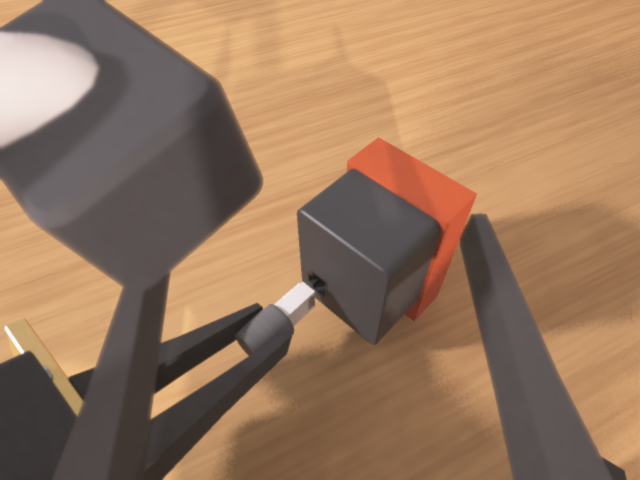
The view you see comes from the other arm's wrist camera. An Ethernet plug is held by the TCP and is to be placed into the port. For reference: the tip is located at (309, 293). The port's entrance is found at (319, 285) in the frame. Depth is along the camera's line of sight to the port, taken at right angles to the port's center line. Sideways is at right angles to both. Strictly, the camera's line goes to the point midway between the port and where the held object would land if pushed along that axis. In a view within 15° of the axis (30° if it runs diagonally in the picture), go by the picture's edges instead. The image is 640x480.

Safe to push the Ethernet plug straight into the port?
Yes. It's lined up and straight, so guide it straight in.
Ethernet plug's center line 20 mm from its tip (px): (272, 326)
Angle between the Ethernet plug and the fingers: 19 degrees
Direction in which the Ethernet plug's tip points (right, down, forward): [0.69, -0.58, 0.43]
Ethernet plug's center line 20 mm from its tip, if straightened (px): (272, 327)
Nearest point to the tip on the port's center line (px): (309, 293)
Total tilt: 0 degrees
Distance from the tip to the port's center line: 0 mm
